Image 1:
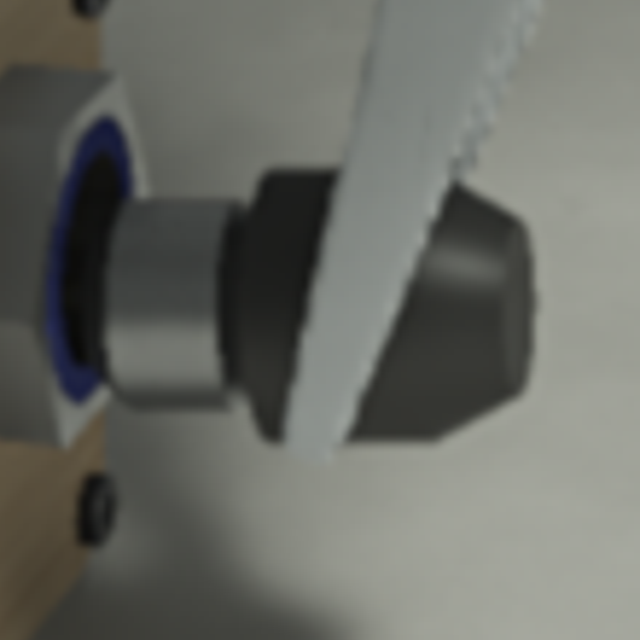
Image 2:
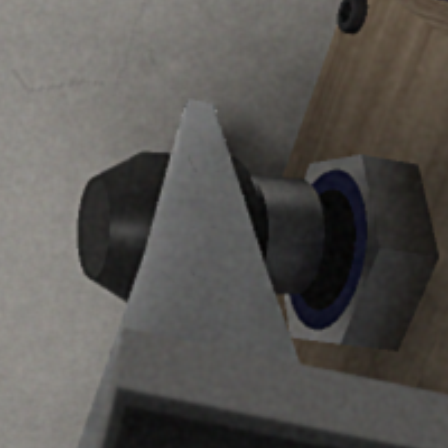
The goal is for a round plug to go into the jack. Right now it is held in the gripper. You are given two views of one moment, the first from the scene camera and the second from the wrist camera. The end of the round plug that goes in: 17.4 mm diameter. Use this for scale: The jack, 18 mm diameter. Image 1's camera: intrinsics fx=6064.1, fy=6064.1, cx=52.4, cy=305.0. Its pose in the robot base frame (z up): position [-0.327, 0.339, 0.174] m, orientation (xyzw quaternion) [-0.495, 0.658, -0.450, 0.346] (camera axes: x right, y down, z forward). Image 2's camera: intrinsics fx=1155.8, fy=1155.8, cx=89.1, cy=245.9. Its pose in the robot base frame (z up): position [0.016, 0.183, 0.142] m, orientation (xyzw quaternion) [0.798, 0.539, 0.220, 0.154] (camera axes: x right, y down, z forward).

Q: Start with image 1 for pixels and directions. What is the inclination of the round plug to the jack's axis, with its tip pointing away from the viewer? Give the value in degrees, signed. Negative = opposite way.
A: -2.1

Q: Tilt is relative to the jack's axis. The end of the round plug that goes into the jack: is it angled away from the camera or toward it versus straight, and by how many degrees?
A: Toward the camera, 2.1°

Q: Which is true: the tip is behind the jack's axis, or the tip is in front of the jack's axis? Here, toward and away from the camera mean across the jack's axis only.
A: Behind

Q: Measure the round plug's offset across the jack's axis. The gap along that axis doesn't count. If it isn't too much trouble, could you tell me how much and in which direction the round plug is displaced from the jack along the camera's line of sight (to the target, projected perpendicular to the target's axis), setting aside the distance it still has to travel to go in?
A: 1.5 mm away from the camera
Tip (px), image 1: (102, 304)
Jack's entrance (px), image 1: (92, 259)
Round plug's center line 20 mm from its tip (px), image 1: (343, 306)
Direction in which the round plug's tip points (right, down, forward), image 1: [-0.97, -0.01, 0.26]
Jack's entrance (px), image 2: (324, 249)
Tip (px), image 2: (310, 237)
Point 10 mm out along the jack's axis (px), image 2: (262, 240)
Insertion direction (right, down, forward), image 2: [0.95, 0.13, 0.28]
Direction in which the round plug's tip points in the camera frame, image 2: [0.95, 0.04, 0.31]
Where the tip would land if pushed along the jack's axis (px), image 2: (314, 237)
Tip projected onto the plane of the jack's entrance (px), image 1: (93, 303)

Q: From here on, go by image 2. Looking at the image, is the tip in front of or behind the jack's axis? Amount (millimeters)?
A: Behind, 3.5 mm
